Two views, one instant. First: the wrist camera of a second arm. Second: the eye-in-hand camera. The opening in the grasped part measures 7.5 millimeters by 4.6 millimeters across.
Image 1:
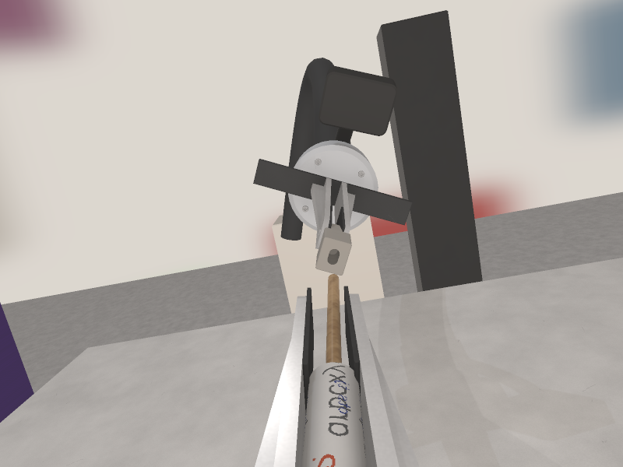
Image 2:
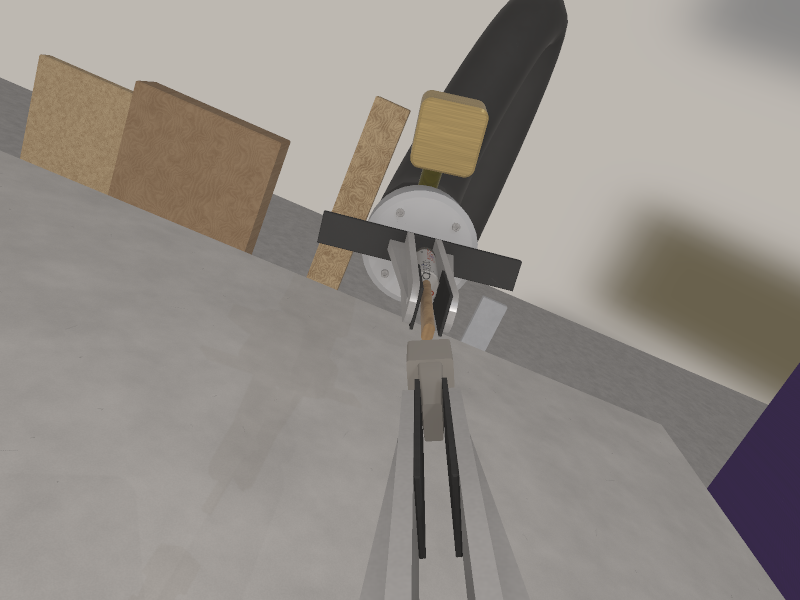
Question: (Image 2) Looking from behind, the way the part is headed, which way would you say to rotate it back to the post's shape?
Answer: Clockwise.
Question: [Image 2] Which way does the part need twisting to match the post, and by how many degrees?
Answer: Clockwise, 18°
